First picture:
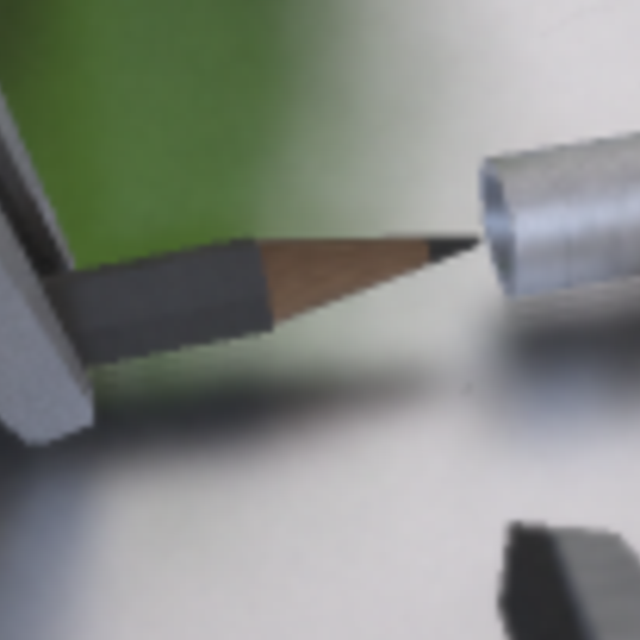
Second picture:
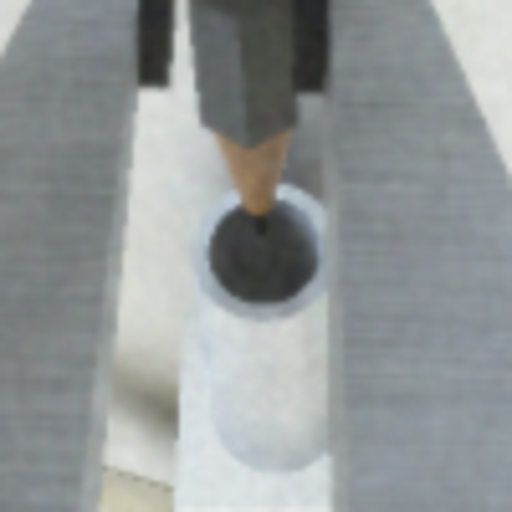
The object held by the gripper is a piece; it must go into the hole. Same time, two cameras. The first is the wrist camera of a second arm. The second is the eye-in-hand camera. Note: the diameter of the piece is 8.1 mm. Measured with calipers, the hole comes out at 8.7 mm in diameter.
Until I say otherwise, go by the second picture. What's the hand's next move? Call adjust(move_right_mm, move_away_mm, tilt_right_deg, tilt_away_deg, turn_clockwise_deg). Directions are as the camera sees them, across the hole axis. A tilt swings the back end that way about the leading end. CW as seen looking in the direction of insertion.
adjust(0.2, -0.8, 0, -2, 0)
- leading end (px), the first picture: (480, 240)
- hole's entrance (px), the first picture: (498, 227)
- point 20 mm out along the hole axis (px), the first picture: (252, 268)
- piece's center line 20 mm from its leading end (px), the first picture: (235, 288)
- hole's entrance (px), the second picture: (264, 250)
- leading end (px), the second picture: (261, 231)
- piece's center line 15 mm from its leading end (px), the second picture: (252, 121)
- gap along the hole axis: 1.5 mm
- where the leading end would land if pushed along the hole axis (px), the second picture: (261, 240)
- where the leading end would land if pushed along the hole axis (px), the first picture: (499, 237)
